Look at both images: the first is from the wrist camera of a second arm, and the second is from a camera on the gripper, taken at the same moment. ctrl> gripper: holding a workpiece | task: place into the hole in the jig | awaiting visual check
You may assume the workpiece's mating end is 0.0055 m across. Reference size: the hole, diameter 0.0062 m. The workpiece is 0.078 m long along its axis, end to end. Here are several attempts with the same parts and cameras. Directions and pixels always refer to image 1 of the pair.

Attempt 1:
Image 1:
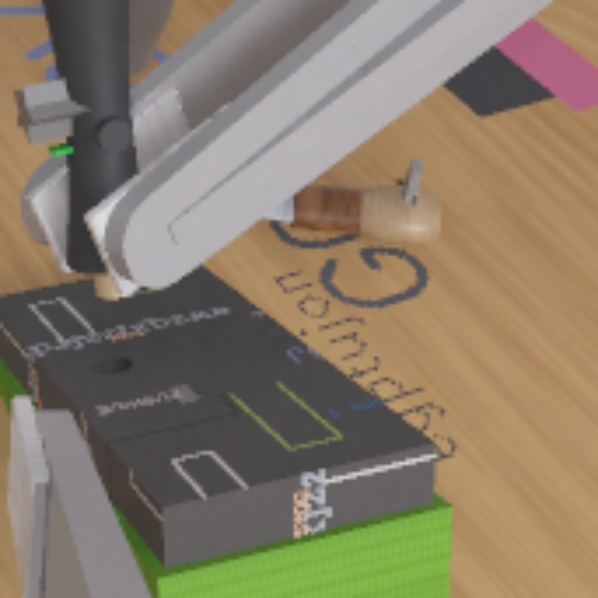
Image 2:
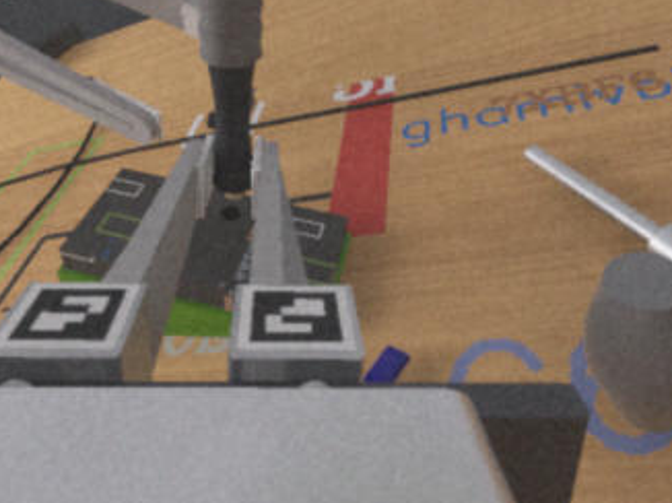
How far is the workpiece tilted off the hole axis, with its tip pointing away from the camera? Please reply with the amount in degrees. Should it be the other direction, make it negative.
+1
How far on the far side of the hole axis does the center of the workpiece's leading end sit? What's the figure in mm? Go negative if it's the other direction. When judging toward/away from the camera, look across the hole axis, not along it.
+2.6
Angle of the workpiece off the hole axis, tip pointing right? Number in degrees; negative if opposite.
+2

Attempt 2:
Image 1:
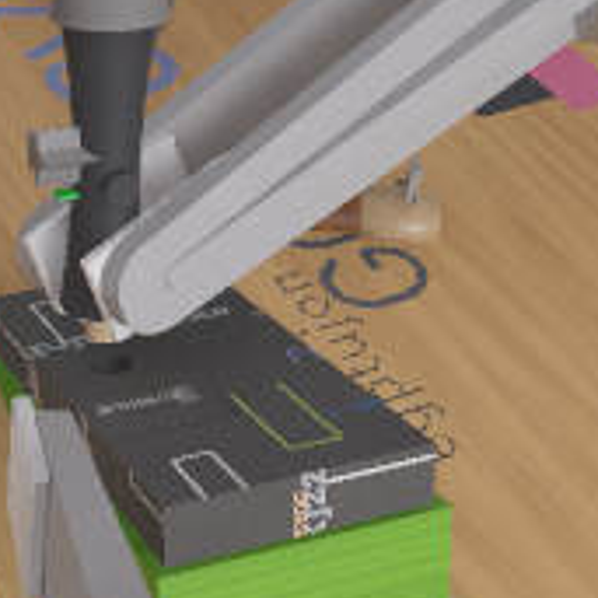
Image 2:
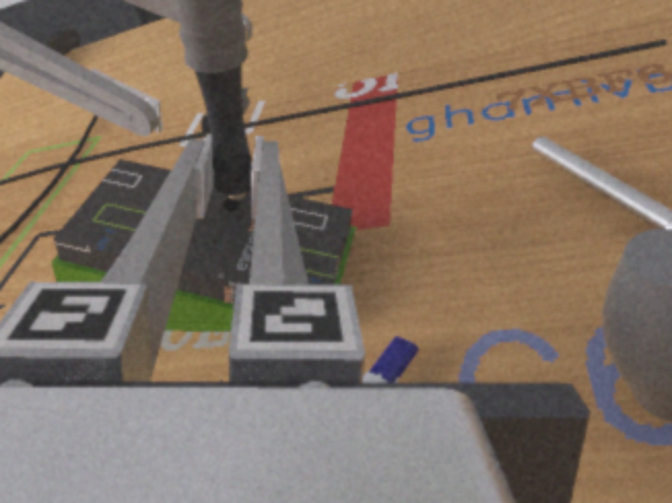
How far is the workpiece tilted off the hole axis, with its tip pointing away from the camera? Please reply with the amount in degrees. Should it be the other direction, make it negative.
+3
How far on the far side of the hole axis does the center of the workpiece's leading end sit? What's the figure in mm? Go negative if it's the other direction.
+1.3
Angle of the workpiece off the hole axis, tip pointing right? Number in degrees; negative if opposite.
-5

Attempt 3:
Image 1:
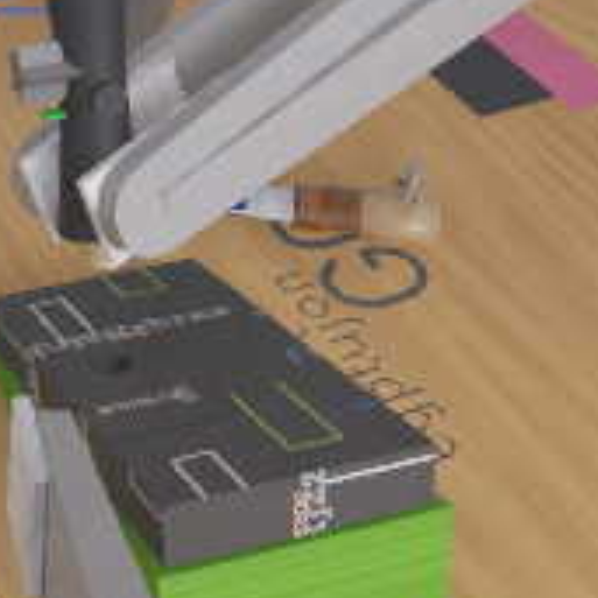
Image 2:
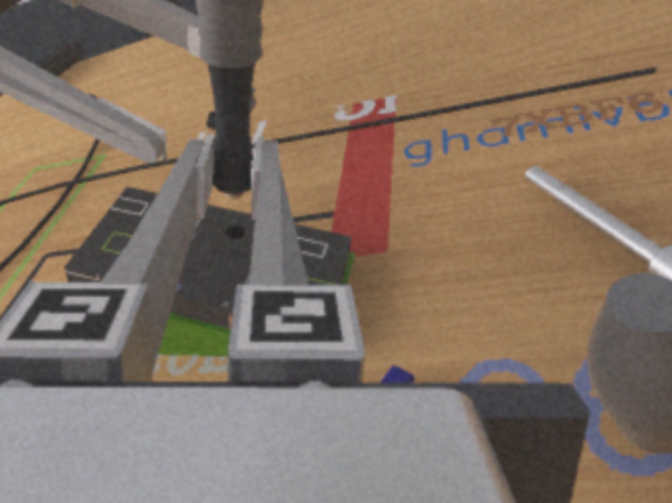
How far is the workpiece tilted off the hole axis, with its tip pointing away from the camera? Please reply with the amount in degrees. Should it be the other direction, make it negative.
0
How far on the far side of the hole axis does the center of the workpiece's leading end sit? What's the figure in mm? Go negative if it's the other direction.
0.0
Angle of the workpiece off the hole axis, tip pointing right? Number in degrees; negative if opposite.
0
